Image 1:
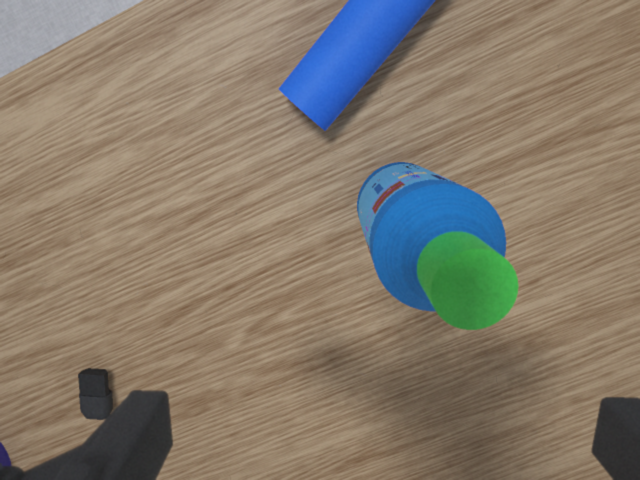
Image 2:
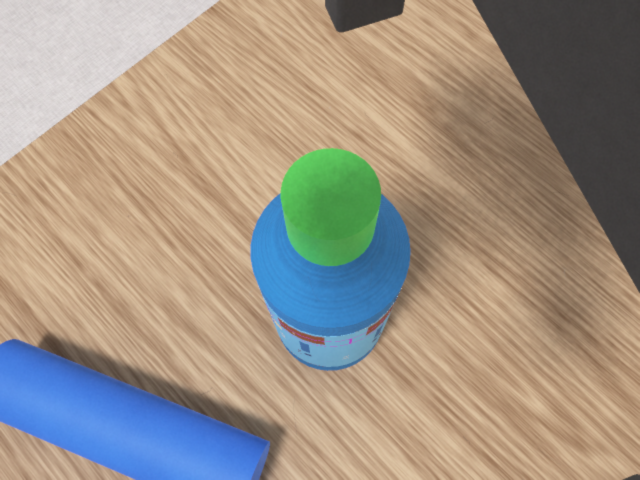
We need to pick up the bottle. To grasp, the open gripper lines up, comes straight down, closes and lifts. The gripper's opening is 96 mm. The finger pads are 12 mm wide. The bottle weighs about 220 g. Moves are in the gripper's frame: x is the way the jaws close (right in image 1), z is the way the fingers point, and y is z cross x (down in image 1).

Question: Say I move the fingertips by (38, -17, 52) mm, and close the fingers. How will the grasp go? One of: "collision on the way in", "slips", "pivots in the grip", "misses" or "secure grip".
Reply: secure grip

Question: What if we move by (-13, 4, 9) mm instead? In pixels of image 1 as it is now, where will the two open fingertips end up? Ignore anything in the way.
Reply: (135, 408) and (519, 414)

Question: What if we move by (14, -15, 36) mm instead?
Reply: (255, 298) and (580, 302)

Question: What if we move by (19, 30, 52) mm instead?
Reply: (281, 398) and (548, 402)
